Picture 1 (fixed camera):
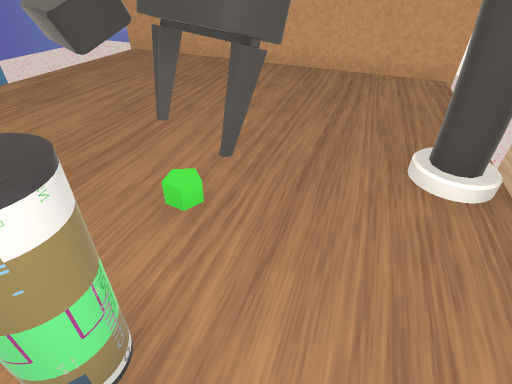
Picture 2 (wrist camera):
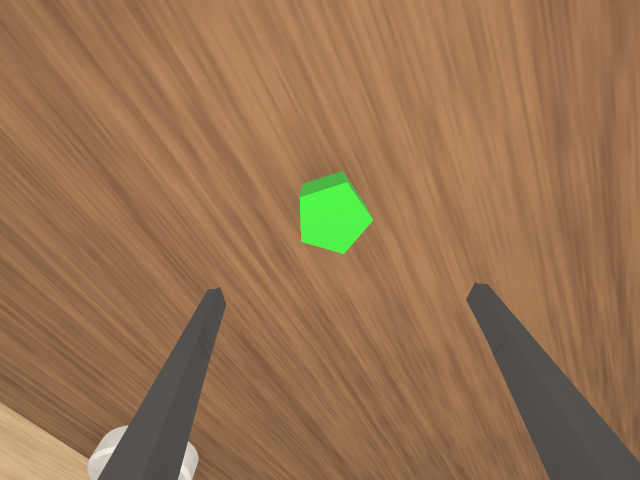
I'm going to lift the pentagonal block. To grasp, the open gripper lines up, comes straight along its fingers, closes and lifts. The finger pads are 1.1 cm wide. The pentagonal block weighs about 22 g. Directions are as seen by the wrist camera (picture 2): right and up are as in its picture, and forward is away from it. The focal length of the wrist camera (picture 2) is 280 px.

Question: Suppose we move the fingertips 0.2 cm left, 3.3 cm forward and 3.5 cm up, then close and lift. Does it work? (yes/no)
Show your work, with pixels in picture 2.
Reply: Open fingertips: (241, 216) and (432, 212)
Their height above the table: 1.9 cm
Way in: clear.
The fingers overlap it by 0.9 cm from their tips.
Width at the pads: 3.5 cm
Once gripped, the pads press on it head-on.
Weight: about 22 g
Center of mass: (331, 211)
The pads can hold that.
Answer: yes

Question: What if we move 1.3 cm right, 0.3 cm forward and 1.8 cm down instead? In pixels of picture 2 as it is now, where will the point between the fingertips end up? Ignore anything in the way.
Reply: (378, 335)

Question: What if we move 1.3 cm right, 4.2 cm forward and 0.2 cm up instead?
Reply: (363, 274)
